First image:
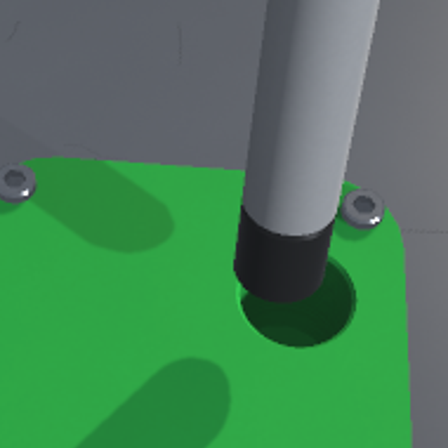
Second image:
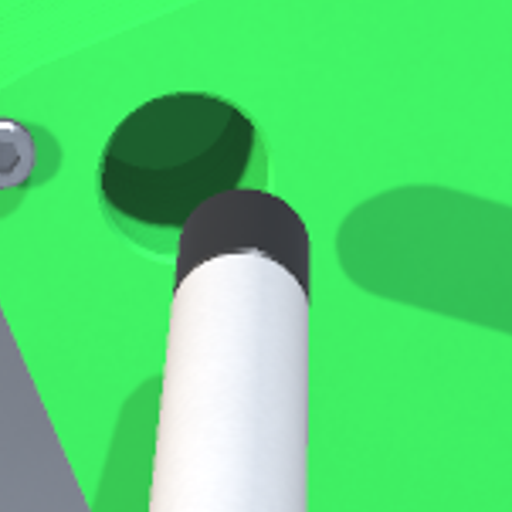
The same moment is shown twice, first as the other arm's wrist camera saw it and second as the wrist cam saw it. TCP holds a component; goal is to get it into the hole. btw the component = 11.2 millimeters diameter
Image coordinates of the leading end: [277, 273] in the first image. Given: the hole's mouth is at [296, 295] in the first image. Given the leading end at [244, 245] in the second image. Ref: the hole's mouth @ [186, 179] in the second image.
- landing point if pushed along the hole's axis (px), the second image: [228, 200]
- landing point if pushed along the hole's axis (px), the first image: [270, 312]
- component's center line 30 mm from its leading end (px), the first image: [307, 90]
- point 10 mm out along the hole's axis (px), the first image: [304, 254]
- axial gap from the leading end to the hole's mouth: 9.8 mm
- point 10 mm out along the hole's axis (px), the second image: [200, 224]
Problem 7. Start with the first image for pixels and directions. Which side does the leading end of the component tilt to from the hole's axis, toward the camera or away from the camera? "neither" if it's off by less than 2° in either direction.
toward
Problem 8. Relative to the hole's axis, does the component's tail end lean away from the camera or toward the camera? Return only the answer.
away
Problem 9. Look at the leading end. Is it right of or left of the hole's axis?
left
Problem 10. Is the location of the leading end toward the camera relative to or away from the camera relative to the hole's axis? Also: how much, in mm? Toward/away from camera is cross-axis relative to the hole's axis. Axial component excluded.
toward, 3.3 mm
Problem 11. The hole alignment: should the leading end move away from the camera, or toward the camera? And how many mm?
away, 3.3 mm
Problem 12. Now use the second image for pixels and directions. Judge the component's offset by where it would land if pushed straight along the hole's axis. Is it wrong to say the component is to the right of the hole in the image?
No
